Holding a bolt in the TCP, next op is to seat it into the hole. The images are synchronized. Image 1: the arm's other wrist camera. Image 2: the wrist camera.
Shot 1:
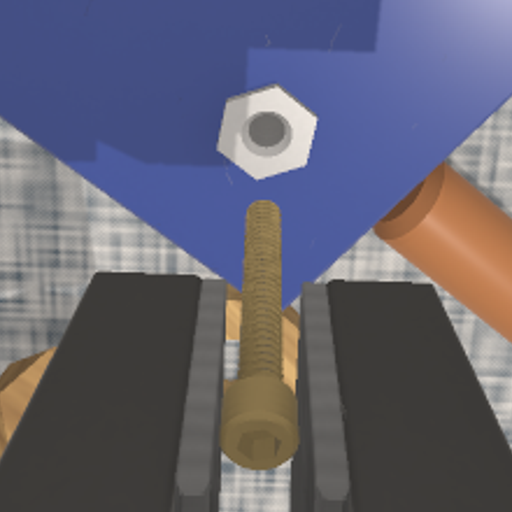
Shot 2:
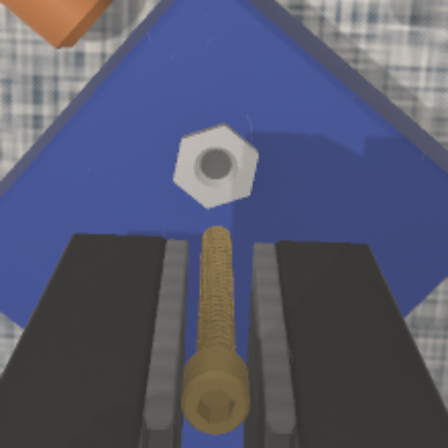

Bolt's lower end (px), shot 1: (263, 213)
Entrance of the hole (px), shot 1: (266, 134)
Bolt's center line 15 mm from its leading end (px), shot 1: (261, 319)
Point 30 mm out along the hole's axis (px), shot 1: (267, 290)
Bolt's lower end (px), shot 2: (216, 238)
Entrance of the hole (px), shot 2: (215, 167)
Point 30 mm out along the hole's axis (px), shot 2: (211, 297)
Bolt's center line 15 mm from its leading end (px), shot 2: (216, 314)
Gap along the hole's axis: 0.0183 m
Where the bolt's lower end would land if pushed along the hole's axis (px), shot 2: (218, 170)
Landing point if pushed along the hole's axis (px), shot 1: (263, 131)

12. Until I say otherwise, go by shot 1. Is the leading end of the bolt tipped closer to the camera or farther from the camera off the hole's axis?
Closer

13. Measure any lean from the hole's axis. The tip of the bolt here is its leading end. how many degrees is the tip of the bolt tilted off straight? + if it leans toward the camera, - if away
+3.1°
